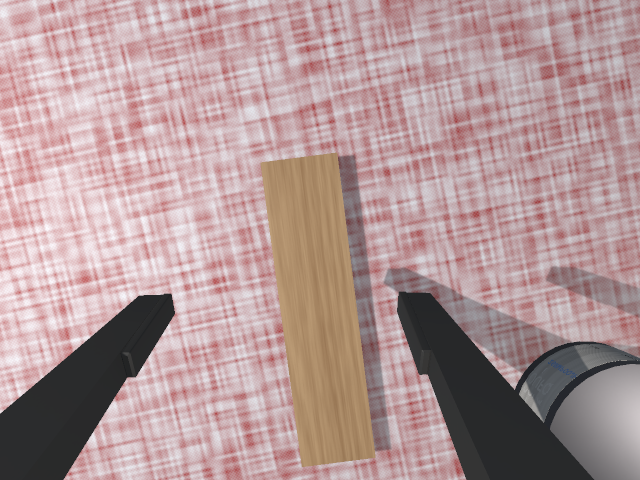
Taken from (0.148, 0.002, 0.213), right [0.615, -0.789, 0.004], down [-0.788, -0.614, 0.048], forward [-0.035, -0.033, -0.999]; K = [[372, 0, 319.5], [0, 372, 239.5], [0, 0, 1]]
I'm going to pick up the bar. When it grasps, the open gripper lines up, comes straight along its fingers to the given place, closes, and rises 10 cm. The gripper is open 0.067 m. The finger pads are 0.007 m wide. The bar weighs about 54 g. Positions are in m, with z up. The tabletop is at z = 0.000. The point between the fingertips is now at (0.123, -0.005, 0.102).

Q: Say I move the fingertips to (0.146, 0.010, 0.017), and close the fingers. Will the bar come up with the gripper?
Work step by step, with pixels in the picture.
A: Open fingertips: (241, 217) and (369, 216)
Their height above the table: 0.017 m
Way in: clear.
Between the pads: nothing. They close 0.003 m short of it.
Answer: No

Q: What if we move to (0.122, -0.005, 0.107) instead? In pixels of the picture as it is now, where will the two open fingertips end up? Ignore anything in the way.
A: (165, 309) and (398, 307)

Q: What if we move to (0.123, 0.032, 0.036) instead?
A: (165, 225) and (307, 224)

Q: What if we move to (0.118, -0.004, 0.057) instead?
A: (209, 287) and (368, 286)

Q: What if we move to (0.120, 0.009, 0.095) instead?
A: (143, 279) and (353, 277)

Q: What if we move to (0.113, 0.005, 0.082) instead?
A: (157, 295) and (346, 293)

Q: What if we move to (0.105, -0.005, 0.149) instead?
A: (6, 442) and (390, 439)

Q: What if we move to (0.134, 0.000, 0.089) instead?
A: (200, 259) and (400, 257)

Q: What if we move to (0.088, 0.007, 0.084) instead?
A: (107, 348) and (299, 346)
